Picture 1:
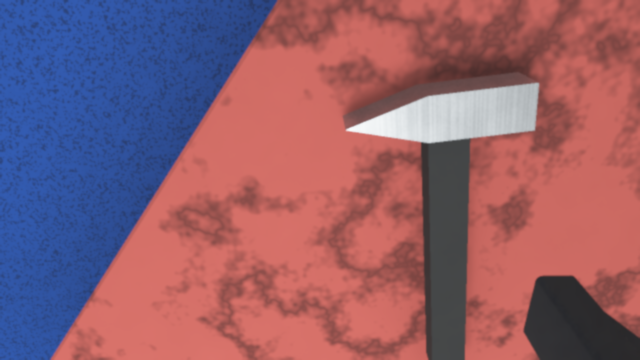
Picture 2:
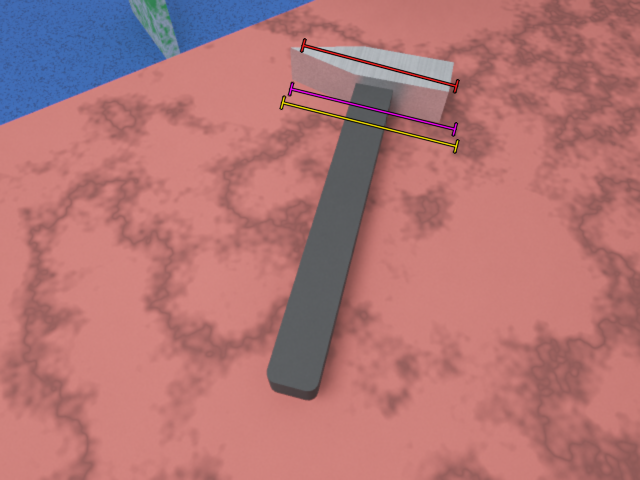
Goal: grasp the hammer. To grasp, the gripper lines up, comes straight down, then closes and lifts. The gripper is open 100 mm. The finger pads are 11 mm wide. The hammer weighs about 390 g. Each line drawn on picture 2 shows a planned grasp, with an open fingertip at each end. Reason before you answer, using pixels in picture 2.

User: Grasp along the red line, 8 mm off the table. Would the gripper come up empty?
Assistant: Open fingertips: [303, 45] and [456, 86]
Way in: clear.
The fingers overlap it by 17 mm from their tips.
They meet a corner or a slope.
That's too steep for friction to hold.
Answer: Yes
